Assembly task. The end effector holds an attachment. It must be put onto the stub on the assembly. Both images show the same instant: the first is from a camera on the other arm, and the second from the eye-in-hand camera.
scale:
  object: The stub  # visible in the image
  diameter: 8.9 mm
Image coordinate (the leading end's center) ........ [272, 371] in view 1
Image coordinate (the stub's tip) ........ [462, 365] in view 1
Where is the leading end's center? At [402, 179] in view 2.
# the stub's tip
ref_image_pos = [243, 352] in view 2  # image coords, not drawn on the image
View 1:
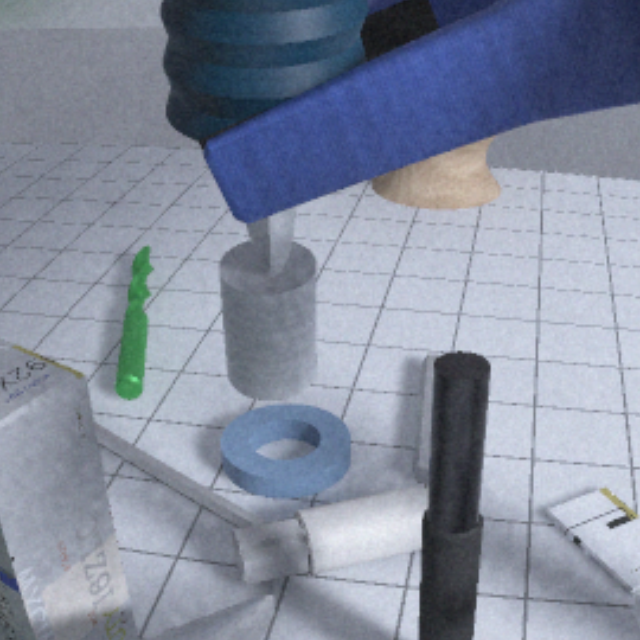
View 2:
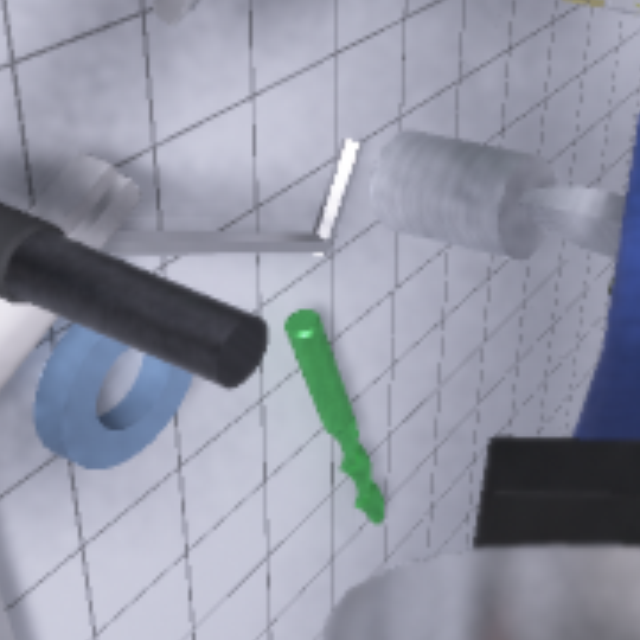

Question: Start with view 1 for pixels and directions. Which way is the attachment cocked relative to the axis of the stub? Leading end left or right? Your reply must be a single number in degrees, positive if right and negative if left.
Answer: -1
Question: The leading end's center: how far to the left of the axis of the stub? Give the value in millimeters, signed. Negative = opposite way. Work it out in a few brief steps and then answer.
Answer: Leading end at [272, 371], stub at [462, 365]
Gap along the axis ≈ 2.7 mm
Pushed straight on, it lands at [273, 387]
Its miss has a component of 189.9 px left
Scale that way ≈ 6.62 px/mm
Offset = 189.9 / 6.62 = 28.7 mm
Answer: +28.7
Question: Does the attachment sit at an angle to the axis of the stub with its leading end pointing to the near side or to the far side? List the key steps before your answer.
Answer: If it were straight, the attachment would be seen about 59° from end-on
It's seen about 48° from end-on
Its back end leans 59 - 48 = 11° to the near side, so its leading end points to the far side
Answer: Far side
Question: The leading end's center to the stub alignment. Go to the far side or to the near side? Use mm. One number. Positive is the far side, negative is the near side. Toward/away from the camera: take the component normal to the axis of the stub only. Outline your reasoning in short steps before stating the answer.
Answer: View 1: leading end at [272, 371], stub at [462, 365]
View 2: leading end at [402, 179], stub at [243, 352]
Let g be the gap along the axis, d the offset away from view 1's camera, and s the offset to the right in view 1
s ≈ -28.7 mm
In view 1 it looks -2.6 mm out along the axis: 0.86 g + 0.5 d + 0.06 s = -2.6
In view 2 it looks -27.6 mm across the axis (down is positive): 0.56 d + 0.83 s = -27.6
Solving: g = 2.9 mm, d = -6.7 mm
Answer: +6.7
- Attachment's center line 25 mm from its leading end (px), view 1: [266, 227]
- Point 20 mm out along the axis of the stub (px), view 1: [469, 246]
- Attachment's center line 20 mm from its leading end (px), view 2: [535, 209]
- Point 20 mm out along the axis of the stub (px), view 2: [391, 415]
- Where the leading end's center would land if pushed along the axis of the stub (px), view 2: [384, 173]
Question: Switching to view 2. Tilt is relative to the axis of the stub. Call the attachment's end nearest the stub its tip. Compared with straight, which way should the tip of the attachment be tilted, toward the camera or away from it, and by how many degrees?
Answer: Toward the camera, 9°
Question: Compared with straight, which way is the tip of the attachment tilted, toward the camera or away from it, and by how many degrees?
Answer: Away from the camera, 9°
